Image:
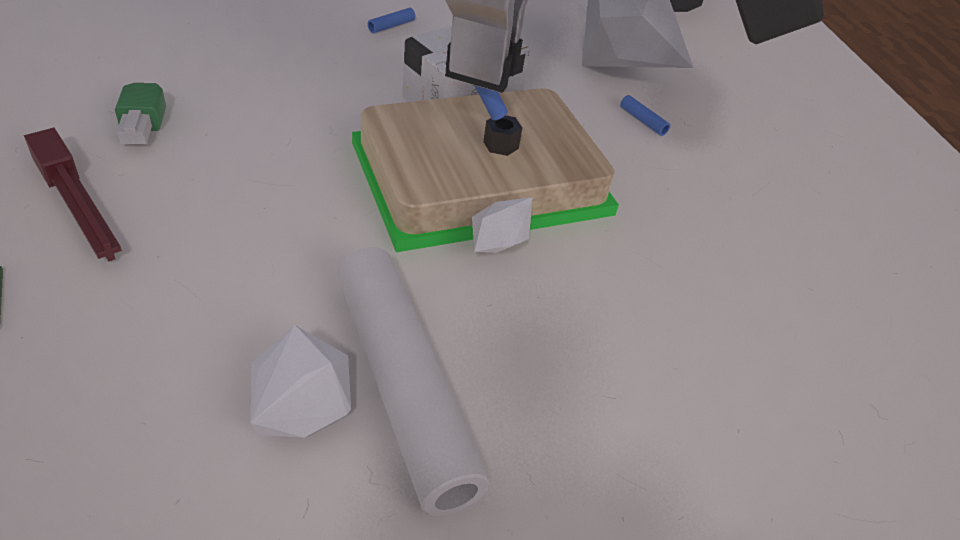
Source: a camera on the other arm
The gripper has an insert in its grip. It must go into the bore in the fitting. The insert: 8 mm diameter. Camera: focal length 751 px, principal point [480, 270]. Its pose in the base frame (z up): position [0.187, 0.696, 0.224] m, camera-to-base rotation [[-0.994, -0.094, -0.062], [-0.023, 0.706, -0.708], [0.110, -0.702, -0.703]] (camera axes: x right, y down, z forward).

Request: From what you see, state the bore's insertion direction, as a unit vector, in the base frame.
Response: [0.00, 0.00, -1.00]
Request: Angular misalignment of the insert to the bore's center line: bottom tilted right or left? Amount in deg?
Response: Right, 34°
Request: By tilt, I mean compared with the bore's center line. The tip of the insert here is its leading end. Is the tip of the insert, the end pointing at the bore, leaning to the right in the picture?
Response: Yes
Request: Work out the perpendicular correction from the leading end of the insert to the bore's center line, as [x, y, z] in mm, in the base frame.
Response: [-2.7, 0.0, 0.0]
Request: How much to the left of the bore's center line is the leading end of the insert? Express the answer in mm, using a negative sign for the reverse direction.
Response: 2.6
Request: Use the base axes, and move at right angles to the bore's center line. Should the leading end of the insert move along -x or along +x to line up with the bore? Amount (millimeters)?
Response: -x, 2.7 mm
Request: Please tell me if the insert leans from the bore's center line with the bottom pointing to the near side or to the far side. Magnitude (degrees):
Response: Near side, 7°
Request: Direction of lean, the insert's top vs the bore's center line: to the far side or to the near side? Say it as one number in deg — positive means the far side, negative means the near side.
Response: 7
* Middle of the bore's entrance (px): [504, 124]
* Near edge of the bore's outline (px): [503, 129]
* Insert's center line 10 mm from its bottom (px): [489, 95]
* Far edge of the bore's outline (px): [505, 118]
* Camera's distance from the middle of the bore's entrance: 34.4 cm
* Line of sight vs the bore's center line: 56°
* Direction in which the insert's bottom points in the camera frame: [0.44, 0.74, 0.51]
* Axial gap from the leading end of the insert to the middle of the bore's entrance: 4.5 mm
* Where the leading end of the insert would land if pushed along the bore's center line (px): [498, 123]
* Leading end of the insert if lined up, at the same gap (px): [505, 115]
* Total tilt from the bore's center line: 34°
